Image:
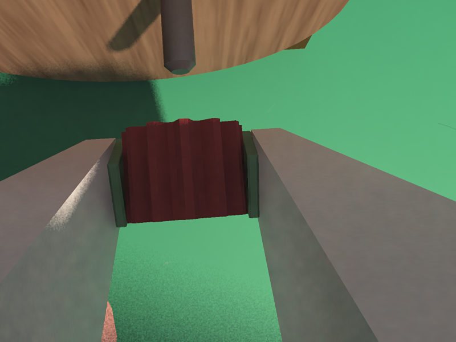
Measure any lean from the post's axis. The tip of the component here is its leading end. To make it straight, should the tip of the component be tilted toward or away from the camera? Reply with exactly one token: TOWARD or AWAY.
AWAY
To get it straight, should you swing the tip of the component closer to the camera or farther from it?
farther
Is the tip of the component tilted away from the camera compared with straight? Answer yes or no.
no
